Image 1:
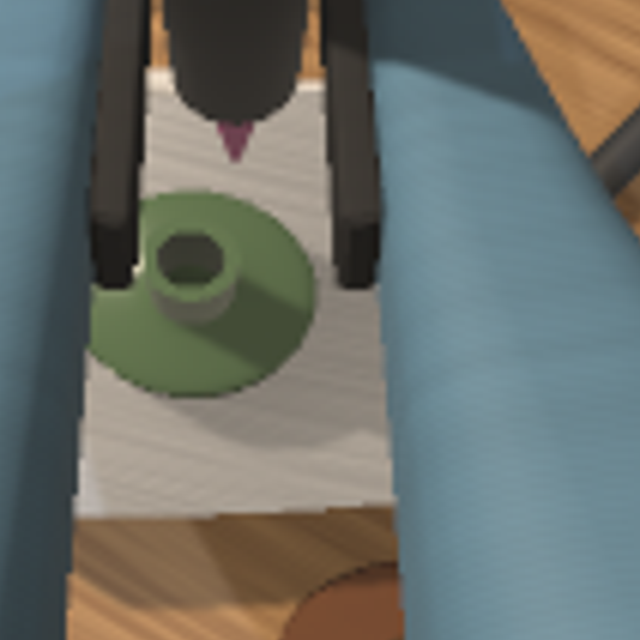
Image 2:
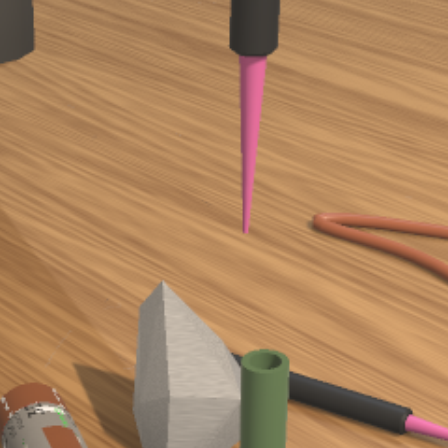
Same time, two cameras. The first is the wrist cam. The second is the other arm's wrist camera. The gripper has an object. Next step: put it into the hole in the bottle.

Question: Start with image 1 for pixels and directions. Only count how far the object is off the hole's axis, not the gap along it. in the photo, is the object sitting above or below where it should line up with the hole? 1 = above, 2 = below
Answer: 1
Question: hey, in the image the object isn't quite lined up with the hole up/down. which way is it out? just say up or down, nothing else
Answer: up
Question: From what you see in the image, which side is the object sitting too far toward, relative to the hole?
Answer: The right
